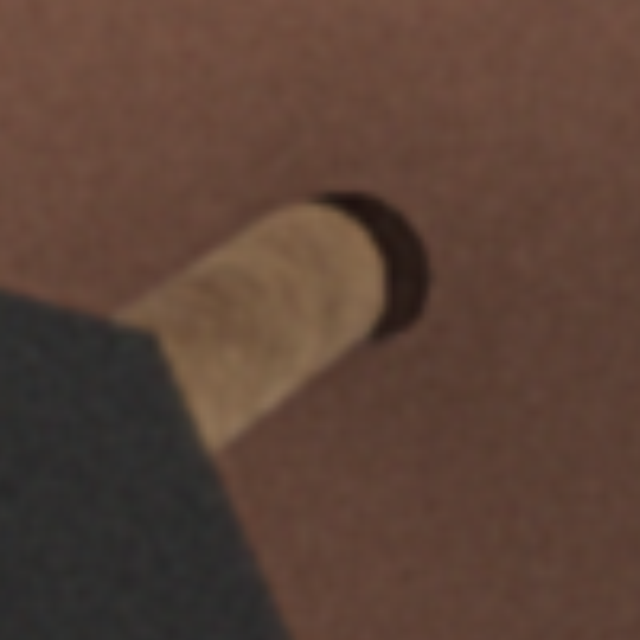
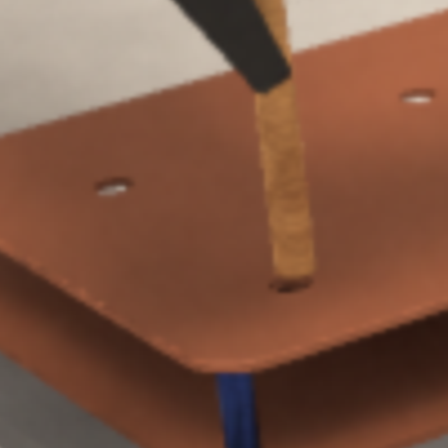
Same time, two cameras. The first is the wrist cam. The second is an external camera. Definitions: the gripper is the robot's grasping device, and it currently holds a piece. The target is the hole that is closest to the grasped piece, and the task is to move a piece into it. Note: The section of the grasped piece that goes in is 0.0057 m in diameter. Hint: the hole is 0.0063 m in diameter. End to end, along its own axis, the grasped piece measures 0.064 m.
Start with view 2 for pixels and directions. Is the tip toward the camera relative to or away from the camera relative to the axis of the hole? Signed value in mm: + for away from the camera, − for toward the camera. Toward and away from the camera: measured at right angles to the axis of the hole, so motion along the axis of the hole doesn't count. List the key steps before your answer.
View 2: tip at [295, 269], hole at [291, 283]
View 1: tip at [313, 278], hole at [353, 270]
Let g be the gap along the axis, d the offset away from view 2's camera, and s the offset to the right in view 2
s ≈ 0.9 mm
In view 2 it looks 1.9 mm out along the axis: 0.93 g + 0.37 d = 1.9
In view 1 it looks 1.4 mm out along the axis: 0.41 g + 0.82 d + 0.39 s = 1.4
Solving: g = 1.9 mm, d = 0.3 mm
So: +0.3
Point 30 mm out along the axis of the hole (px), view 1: [29, 503]
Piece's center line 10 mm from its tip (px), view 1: [217, 345]
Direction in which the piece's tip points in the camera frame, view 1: [0.43, -0.17, 0.89]
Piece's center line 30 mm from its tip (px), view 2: [272, 71]
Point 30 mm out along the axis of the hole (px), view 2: [267, 85]
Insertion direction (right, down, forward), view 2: [0.10, 0.96, 0.27]
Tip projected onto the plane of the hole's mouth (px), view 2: [297, 281]
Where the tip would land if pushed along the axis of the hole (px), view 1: [330, 266]
